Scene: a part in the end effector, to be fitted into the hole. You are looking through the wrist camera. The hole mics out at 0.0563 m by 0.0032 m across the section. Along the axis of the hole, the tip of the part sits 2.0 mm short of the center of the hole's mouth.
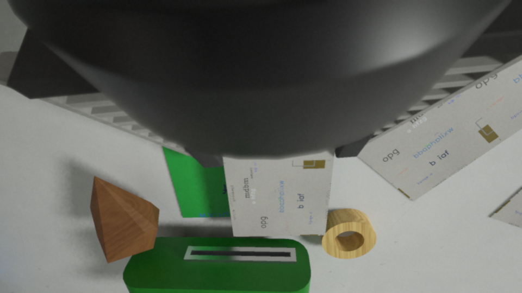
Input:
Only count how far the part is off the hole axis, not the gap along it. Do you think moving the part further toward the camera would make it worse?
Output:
No
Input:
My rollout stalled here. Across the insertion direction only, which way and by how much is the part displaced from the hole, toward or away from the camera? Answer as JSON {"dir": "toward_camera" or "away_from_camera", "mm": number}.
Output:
{"dir": "away_from_camera", "mm": 9.8}
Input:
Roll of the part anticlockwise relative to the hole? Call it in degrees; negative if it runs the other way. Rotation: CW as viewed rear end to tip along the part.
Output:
1.3
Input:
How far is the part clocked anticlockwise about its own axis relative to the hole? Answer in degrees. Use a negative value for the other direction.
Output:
1.3
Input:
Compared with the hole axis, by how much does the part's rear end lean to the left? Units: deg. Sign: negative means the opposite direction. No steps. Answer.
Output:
1.0
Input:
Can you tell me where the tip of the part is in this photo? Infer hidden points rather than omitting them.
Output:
(279, 235)
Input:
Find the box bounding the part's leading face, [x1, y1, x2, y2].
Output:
[235, 234, 322, 236]
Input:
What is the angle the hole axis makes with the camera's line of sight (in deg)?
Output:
38.8
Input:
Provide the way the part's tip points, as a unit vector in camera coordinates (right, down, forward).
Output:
[0.04, 0.87, 0.50]
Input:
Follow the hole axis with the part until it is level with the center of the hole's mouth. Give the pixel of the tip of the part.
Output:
(279, 237)
